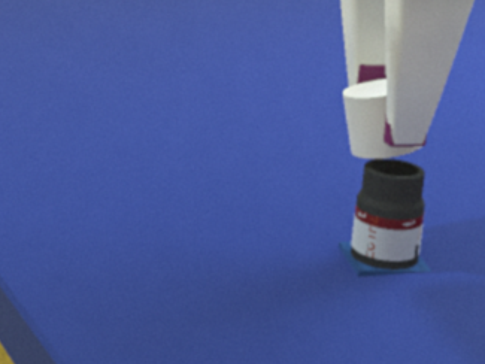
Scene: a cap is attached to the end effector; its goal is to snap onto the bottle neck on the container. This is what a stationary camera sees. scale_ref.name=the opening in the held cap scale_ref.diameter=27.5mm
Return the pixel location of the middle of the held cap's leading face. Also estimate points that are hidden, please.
(387, 147)
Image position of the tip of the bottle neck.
(394, 167)
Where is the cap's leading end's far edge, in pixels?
(388, 138)
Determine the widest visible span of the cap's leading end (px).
73 px
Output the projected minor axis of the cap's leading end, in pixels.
20 px
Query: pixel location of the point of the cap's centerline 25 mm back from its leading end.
(379, 92)
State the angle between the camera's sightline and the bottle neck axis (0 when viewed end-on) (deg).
73°
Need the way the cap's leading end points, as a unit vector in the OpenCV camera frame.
[0.15, 0.98, 0.14]
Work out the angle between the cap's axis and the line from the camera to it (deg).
74°
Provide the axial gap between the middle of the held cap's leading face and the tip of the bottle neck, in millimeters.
6.0 mm
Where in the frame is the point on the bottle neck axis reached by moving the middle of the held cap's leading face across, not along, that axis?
(396, 154)
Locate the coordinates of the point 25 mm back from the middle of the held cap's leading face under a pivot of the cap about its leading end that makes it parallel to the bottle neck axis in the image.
(393, 92)
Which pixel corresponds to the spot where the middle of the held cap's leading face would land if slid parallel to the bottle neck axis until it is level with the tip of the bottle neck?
(386, 161)
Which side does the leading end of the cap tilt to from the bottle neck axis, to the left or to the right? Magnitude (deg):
Right, 14°
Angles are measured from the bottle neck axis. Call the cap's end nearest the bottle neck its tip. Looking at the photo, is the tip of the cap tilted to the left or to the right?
To the right.
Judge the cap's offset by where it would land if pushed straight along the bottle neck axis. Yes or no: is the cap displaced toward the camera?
No
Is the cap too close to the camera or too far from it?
Too far
